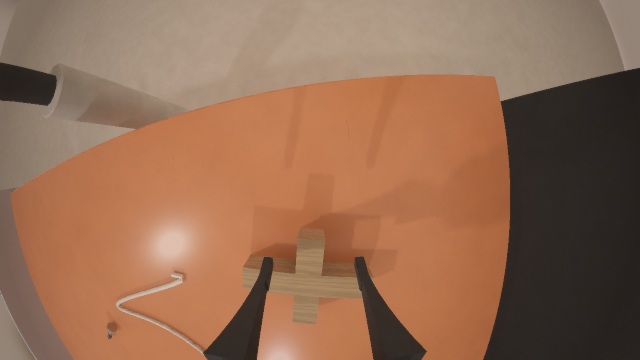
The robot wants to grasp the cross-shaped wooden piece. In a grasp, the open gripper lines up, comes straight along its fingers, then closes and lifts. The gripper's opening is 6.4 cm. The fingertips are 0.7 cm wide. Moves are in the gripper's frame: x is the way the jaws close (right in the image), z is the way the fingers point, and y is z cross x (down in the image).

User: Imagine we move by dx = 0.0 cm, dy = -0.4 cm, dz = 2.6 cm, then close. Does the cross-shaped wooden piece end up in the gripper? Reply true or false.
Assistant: true

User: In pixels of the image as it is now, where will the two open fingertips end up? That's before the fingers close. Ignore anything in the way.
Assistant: [277, 239] and [350, 238]

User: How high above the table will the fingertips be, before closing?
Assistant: 2.3 cm

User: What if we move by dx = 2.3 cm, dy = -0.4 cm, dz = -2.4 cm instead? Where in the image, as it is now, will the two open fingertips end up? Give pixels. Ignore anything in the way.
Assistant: [301, 279] and [391, 275]

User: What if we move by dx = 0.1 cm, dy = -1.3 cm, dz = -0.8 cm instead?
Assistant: [271, 255] and [358, 255]

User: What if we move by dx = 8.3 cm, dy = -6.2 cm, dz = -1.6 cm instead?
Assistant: [395, 198] and [474, 196]
